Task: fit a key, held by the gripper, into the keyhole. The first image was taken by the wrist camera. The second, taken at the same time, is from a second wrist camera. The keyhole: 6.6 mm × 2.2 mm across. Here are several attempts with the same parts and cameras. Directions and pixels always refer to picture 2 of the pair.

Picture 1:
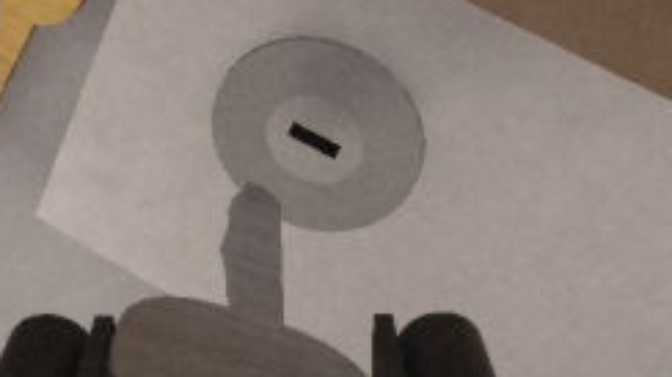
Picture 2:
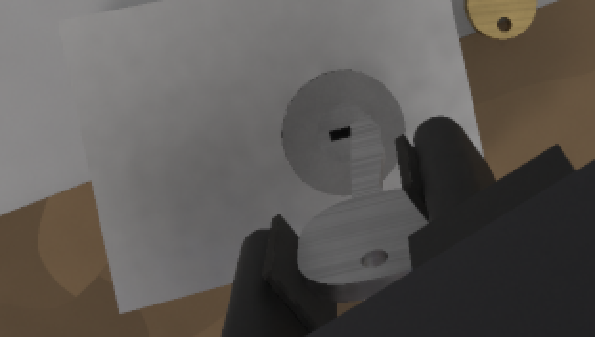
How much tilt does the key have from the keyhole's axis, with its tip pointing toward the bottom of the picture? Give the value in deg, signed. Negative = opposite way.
-18
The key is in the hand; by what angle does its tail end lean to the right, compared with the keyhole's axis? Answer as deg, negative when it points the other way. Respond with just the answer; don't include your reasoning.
-10
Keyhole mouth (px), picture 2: (344,132)
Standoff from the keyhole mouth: 10.8 mm

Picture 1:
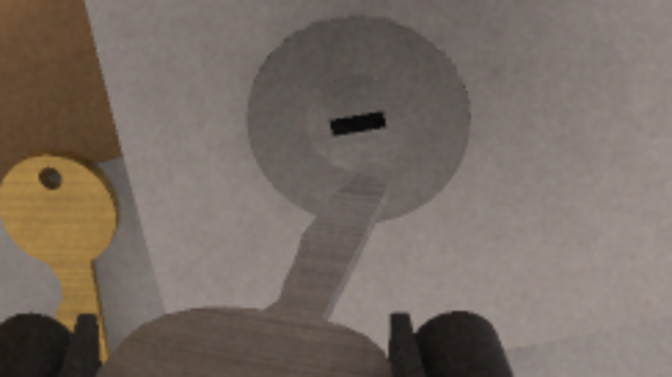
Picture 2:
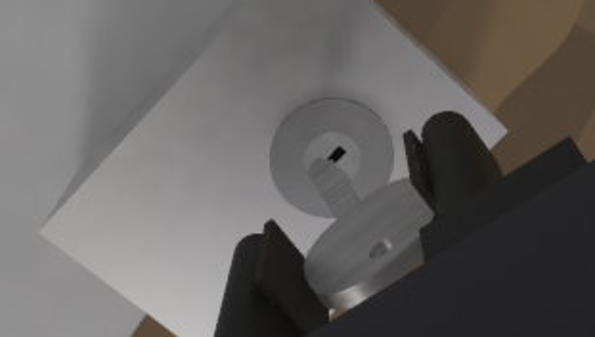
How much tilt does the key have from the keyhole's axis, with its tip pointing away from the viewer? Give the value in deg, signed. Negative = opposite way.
+5
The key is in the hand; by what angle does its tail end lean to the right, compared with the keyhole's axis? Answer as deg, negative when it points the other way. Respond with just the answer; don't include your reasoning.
+8
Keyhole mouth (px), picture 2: (332,159)
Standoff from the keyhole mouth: 8.3 mm

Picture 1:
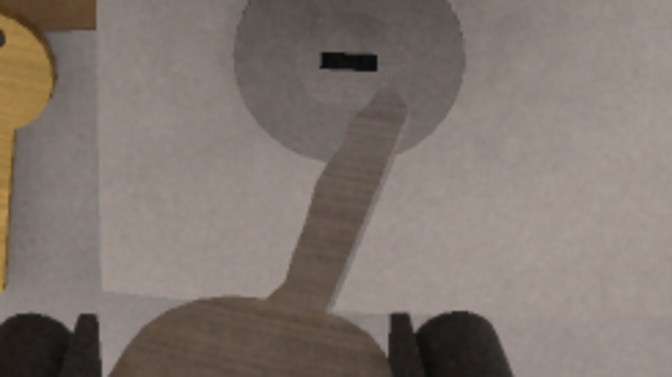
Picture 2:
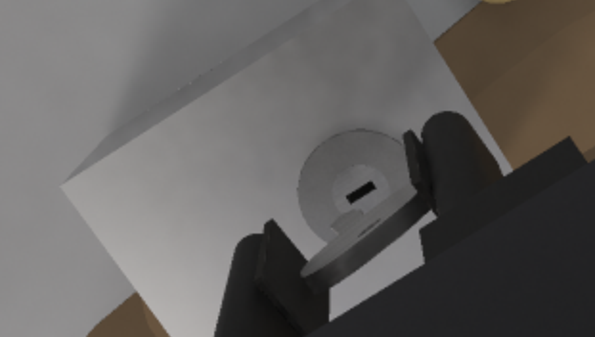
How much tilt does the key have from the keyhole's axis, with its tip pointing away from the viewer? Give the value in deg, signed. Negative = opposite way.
+20
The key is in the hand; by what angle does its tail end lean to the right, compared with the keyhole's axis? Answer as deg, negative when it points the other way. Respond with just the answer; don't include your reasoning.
+5
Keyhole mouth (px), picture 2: (360,192)
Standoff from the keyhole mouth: 8.9 mm
